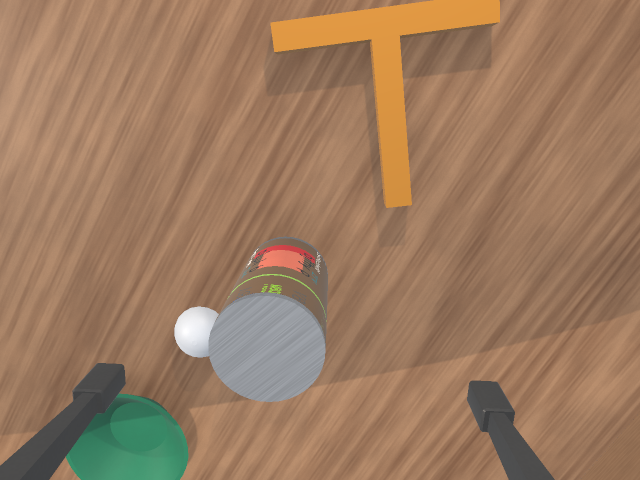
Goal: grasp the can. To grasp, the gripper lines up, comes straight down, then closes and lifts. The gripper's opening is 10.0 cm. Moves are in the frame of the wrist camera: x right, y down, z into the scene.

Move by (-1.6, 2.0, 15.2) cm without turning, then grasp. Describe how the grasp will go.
It's held firmly, and lifts cleanly.

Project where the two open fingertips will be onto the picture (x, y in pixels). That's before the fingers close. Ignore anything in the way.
(199, 338) and (365, 346)

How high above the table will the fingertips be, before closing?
10.2 cm
